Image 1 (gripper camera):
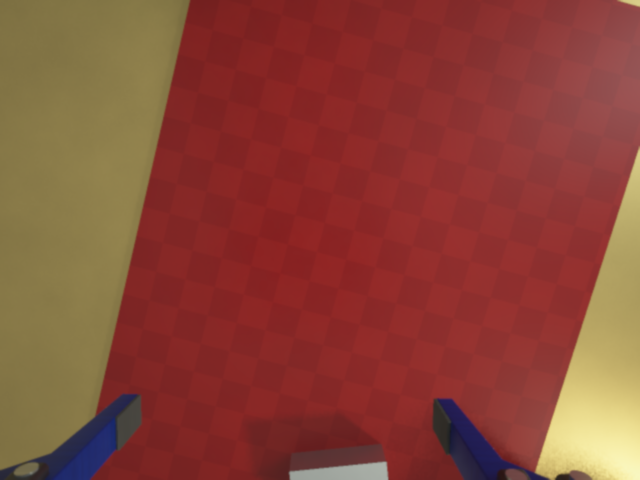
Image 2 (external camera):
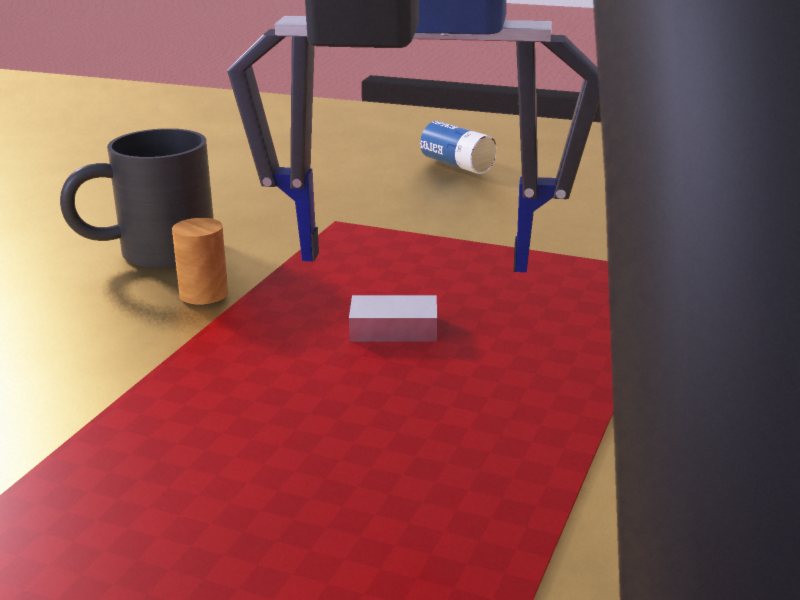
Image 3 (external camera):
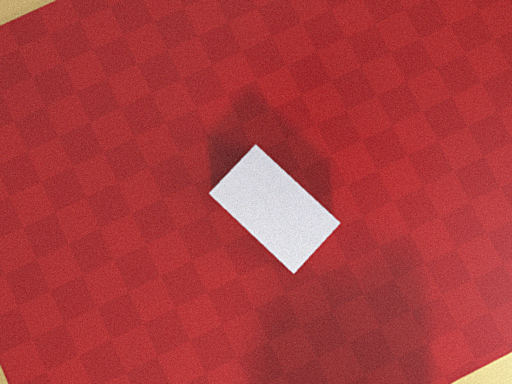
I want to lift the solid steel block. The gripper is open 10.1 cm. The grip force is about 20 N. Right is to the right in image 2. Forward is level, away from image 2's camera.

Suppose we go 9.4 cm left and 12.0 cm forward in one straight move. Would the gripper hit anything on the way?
No
